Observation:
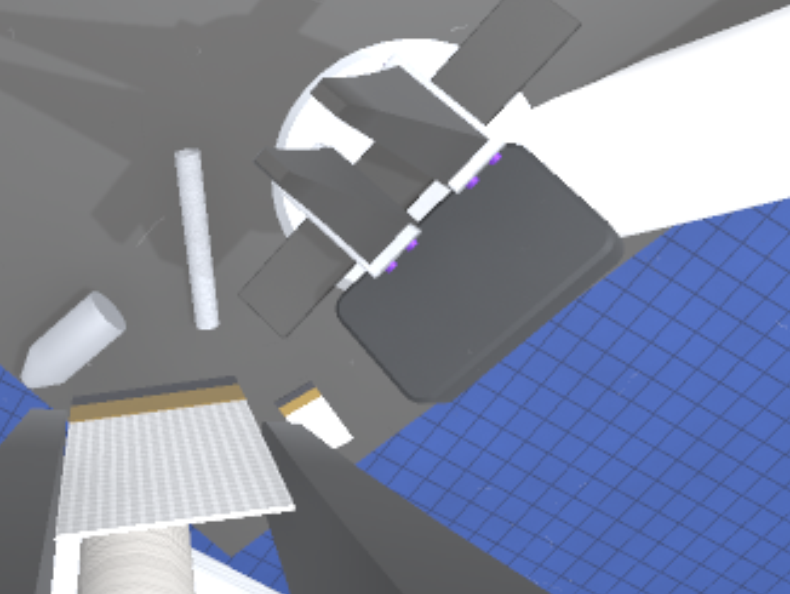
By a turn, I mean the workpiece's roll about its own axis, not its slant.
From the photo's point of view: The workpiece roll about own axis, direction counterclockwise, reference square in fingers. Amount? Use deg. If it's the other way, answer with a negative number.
11
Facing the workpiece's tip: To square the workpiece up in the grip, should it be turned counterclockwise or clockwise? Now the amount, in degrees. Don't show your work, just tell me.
counterclockwise, 11°
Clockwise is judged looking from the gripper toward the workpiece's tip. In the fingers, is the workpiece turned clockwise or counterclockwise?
counterclockwise
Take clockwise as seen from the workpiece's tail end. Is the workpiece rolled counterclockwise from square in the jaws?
yes
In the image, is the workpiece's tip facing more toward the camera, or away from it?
away
